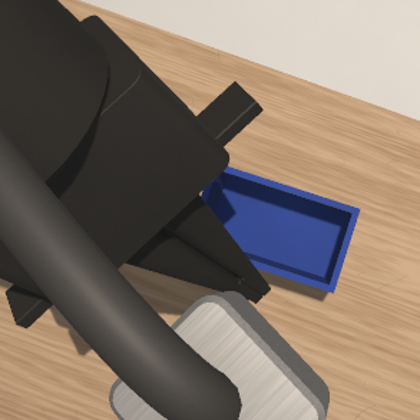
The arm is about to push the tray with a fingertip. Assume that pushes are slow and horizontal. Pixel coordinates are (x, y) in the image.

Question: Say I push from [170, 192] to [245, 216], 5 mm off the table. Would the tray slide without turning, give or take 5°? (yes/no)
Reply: yes
